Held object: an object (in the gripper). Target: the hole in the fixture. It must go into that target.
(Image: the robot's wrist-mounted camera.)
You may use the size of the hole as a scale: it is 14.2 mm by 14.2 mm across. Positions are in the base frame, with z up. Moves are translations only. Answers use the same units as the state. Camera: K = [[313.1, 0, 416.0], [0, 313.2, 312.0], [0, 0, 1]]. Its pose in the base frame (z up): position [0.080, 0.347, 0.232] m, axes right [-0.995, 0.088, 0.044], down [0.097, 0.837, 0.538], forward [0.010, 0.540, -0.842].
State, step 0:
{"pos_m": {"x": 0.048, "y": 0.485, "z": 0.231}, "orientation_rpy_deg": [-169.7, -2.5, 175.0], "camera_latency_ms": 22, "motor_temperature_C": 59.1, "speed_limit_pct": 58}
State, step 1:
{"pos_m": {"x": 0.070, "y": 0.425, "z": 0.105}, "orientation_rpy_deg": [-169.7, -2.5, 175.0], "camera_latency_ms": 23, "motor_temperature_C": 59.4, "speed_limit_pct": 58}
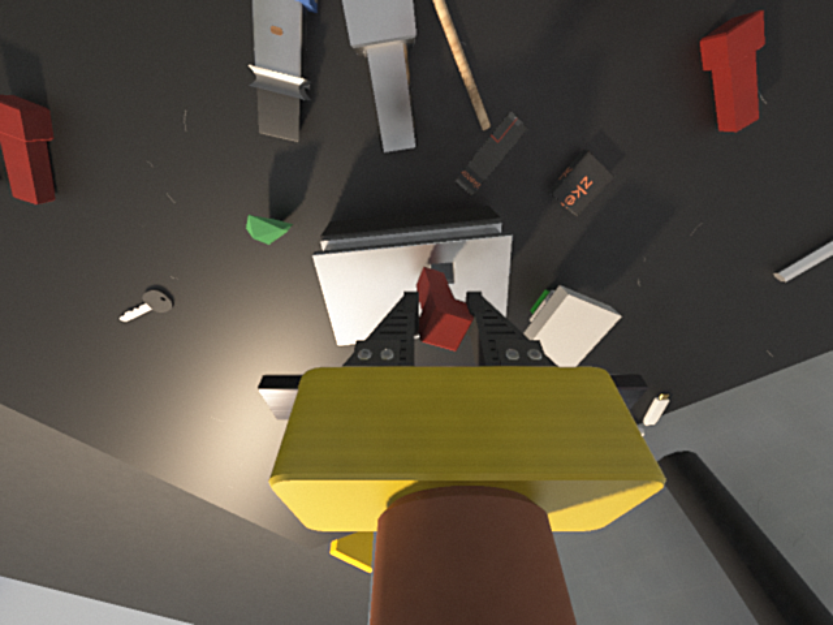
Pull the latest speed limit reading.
58%
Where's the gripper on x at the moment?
0.070 m
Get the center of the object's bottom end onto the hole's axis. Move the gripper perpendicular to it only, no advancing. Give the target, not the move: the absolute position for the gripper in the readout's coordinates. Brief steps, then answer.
Now at {"x": 0.070, "y": 0.425, "z": 0.105}
Move by {"x": -0.009, "y": 0.001, "z": 0.000}
x: 0.070 - 0.009 = 0.061
y: 0.425 + 0.001 = 0.426
z: 0.105 + 0.000 = 0.105
Final answer: {"x": 0.061, "y": 0.426, "z": 0.105}
